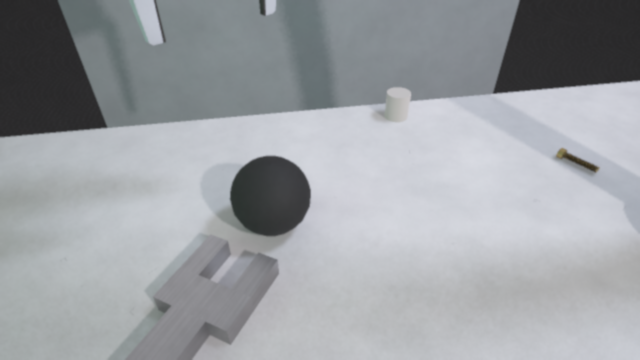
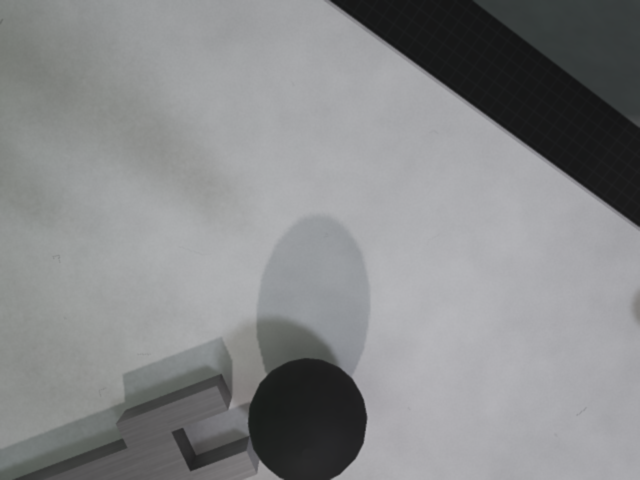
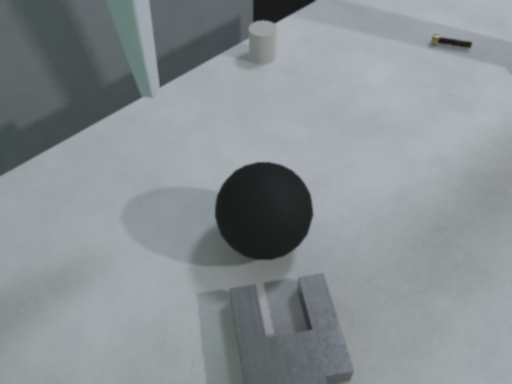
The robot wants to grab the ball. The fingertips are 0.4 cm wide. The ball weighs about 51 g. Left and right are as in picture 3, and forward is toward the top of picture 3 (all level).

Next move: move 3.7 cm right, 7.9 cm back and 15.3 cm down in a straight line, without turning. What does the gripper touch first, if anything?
The ball
